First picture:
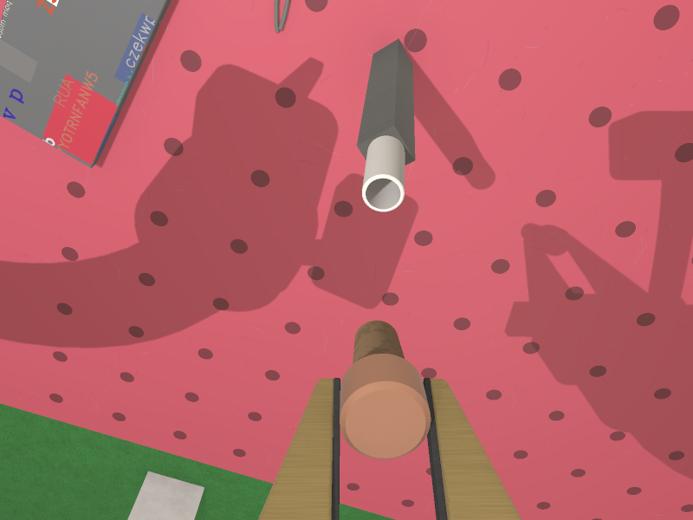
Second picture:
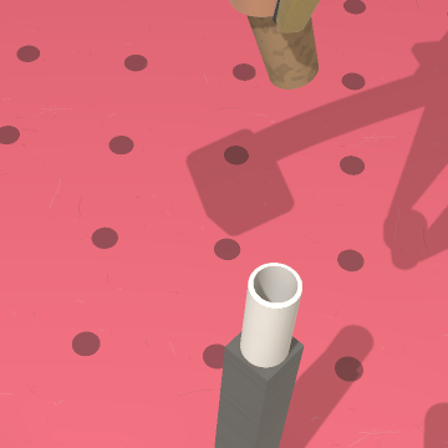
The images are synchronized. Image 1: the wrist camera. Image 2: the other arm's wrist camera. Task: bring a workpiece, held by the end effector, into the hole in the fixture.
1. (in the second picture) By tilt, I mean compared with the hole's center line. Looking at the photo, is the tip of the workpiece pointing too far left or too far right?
It's pointing too far right.

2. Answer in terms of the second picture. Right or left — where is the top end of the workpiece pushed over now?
It is pushed over to the left.

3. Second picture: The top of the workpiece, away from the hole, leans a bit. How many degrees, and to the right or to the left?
17° to the left

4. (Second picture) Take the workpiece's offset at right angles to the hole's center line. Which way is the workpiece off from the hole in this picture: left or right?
left
